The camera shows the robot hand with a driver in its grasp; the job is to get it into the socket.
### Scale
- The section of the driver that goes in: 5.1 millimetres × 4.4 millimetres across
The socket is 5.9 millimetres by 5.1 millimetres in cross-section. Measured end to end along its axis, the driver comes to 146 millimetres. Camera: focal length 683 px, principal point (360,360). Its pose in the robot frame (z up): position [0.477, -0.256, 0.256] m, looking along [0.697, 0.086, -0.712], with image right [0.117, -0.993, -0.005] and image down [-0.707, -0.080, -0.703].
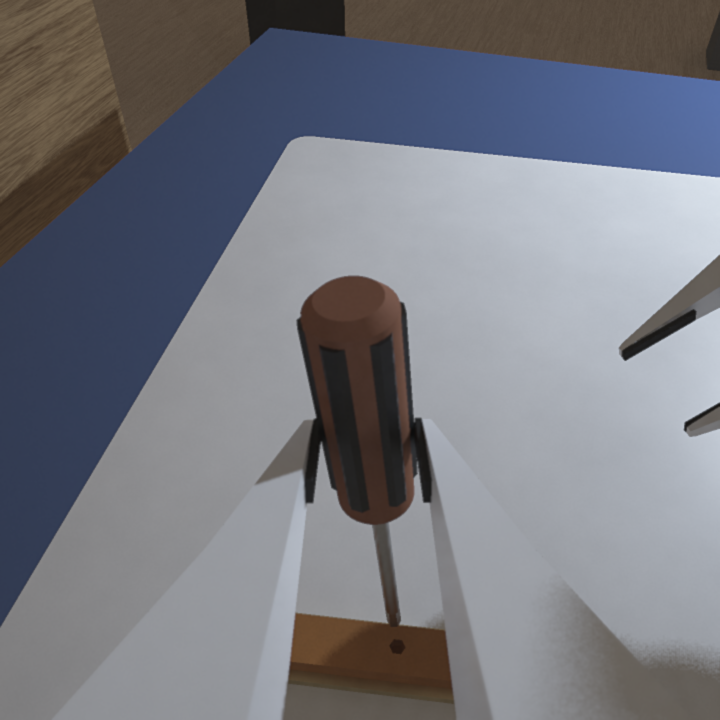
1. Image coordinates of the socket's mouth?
(397,646)

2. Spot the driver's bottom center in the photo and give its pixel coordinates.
(394,621)

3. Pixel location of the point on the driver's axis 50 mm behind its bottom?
(383,545)

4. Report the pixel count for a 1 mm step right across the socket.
2.8

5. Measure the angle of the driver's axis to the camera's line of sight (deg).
26°

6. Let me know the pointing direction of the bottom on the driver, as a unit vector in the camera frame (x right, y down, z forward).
[0.10, 0.73, 0.68]

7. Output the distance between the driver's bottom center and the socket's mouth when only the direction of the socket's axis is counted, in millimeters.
6.5 mm

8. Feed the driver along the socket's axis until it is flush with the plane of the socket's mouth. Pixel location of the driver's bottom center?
(393,628)

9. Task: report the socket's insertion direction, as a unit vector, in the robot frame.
[0.00, 0.00, -1.00]

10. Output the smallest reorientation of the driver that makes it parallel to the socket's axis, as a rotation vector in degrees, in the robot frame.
[6, -2, 0]

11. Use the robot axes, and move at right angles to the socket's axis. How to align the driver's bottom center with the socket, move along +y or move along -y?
-y

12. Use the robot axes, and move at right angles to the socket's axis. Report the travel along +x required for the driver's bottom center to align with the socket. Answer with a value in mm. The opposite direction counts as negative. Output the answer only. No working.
-6.2

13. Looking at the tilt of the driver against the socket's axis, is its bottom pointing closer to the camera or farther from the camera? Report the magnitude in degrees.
Closer, 2°

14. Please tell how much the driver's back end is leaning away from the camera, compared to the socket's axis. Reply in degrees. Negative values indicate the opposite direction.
2

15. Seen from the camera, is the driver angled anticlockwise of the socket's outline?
Yes

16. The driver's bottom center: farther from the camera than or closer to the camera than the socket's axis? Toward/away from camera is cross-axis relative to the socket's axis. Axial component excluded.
Farther

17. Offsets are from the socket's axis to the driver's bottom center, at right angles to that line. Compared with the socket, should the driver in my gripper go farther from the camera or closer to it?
It should go closer to the camera.

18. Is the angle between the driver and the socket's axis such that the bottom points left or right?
Right

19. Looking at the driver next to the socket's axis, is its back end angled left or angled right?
Left
